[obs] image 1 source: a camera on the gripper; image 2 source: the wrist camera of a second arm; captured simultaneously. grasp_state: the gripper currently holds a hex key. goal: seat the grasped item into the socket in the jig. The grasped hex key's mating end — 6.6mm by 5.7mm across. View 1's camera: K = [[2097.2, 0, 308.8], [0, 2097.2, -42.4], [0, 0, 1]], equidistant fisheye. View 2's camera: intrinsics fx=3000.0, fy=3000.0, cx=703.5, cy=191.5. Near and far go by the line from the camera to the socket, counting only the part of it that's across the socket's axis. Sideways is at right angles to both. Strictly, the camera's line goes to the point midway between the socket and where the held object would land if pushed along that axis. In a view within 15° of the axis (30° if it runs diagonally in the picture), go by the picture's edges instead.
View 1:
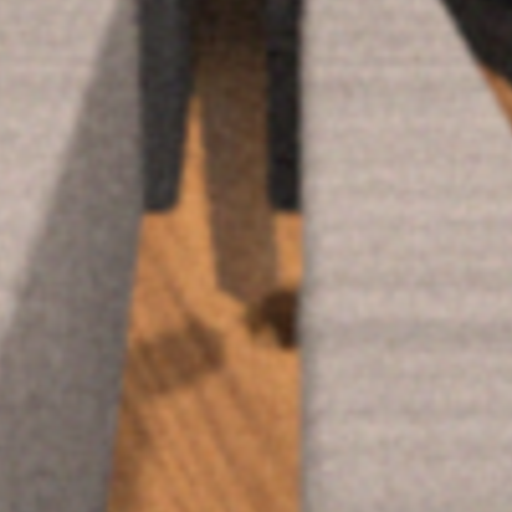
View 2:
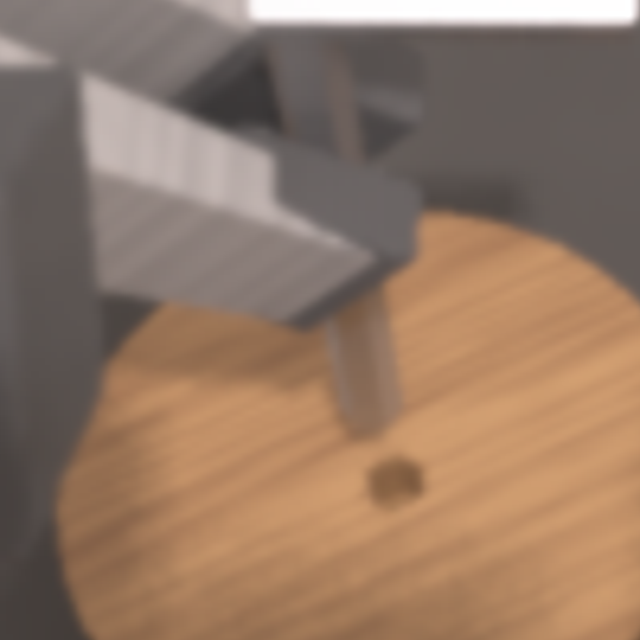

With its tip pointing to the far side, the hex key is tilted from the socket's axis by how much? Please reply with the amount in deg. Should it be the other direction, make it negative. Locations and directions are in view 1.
0
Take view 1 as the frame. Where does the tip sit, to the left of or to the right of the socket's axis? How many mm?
Left, 1 mm
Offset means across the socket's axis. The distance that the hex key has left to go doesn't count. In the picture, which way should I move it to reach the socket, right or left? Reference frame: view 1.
right
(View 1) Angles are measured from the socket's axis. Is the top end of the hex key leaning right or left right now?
Right
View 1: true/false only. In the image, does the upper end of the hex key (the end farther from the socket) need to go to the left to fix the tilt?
true
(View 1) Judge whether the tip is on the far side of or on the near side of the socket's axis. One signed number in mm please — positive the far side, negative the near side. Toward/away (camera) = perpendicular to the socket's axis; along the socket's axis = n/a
0
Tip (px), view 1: [247, 274]
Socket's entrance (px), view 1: [276, 317]
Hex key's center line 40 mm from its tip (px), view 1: [232, 61]
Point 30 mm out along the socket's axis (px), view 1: [224, 204]
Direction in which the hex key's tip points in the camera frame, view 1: [0.00, 0.53, 0.85]
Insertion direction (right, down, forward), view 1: [0.13, 0.47, 0.87]
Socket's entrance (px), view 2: [392, 481]
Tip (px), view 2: [372, 407]
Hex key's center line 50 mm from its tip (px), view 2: [329, 169]
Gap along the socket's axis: 13 mm
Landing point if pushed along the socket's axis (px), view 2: [389, 475]
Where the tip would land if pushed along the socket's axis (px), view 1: [269, 320]
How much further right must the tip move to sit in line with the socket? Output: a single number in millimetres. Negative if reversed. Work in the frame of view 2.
0
